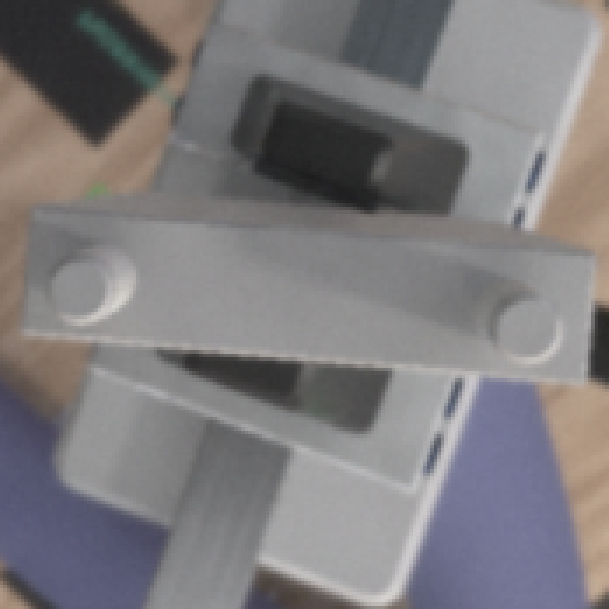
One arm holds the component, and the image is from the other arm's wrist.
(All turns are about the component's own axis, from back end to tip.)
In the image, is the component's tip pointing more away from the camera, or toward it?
toward
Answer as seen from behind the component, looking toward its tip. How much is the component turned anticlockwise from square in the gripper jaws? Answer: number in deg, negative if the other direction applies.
-15
